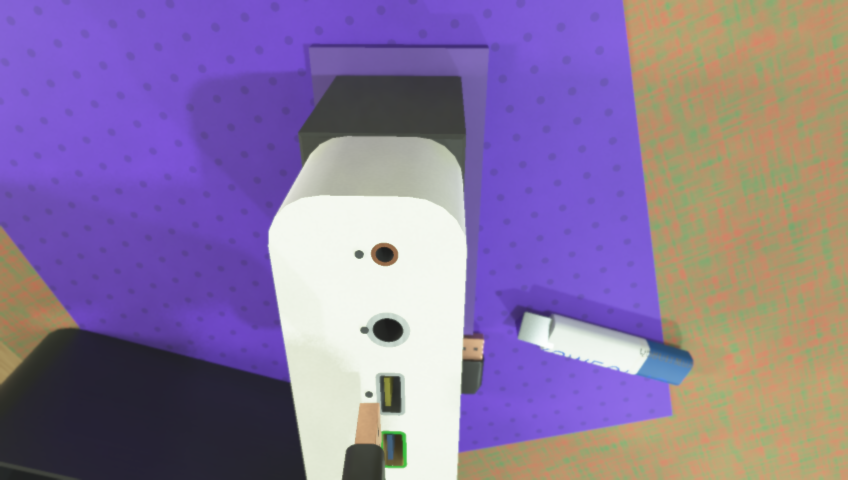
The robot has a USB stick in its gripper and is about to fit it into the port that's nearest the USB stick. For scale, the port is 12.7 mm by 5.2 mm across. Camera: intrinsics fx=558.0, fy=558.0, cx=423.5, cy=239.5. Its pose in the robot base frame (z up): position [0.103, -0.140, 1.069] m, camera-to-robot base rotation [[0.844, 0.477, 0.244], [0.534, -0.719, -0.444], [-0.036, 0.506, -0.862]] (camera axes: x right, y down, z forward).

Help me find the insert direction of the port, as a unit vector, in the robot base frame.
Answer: [0.00, 0.00, -1.00]
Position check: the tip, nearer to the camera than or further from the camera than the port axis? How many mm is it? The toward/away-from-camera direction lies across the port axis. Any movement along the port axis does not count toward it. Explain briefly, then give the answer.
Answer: Tip at (370, 420), port at (390, 394)
Gap along the axis ≈ 10.2 mm
Pushed straight in, it lands at (375, 387)
Its miss has a component of 4.7 px nearer to the camera
Scale that way ≈ 2.92 px/mm
Offset = 4.7 / 2.92 = 1.6 mm
=> 1.6 mm nearer
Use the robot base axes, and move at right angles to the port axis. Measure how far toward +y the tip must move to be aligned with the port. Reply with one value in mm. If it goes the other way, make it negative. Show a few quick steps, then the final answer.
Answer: Move to the right ≈ 3.9 mm, along [0.91, 0.42, 0.00]
Move further from the camera ≈ 1.6 mm, along [0.42, -0.91, 0.00]
y: 3.9 × 0.42 + 1.6 × -0.91 = 0.2 mm
=> 0.2
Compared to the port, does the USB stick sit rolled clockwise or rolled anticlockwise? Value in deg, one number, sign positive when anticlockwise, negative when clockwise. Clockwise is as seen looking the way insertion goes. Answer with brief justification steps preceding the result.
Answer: Across its tip, its midline runs from (361, 420) to (380, 420)
Matched to the port, that would run from (361, 420) to (380, 420)
So it's rolled about 0°
=> 0
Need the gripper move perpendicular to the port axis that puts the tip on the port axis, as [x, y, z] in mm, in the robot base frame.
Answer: [4.2, 0.1, 0.0]
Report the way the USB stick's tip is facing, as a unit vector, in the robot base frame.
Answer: [-0.03, -0.02, -1.00]
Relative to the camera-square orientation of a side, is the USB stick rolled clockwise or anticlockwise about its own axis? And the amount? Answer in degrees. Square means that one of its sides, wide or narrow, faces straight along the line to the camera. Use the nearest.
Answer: 7° anticlockwise
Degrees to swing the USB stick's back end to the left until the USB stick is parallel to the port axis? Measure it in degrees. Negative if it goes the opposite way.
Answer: 2
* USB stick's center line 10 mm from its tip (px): (367, 456)
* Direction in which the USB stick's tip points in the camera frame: [0.00, -0.50, 0.86]
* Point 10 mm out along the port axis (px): (387, 426)
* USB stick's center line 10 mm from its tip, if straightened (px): (365, 457)
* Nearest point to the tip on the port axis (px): (386, 427)
